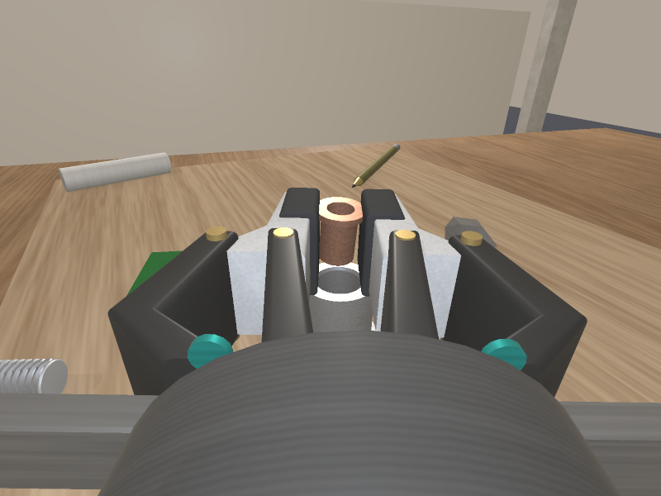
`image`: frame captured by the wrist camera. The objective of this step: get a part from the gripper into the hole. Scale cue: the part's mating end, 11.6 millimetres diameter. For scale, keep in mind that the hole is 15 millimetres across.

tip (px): (336, 255)
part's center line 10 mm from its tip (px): (338, 229)
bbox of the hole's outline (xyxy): [317, 268, 360, 292]
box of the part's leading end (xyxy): [318, 245, 353, 266]
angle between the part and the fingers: 85°
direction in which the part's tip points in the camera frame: [-0.07, 0.84, 0.54]
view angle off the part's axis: 55°
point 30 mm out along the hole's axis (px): (341, 196)
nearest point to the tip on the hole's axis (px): (339, 255)
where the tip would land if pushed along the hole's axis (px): (335, 279)
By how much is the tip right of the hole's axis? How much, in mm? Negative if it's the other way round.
-1.2
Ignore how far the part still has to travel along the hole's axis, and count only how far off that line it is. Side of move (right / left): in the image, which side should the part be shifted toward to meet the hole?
Right
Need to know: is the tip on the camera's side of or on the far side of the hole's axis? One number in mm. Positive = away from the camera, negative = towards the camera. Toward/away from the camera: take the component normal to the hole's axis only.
-0.1
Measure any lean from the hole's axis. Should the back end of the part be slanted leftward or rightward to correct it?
It should be slanted leftward.
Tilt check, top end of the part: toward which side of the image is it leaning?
Right
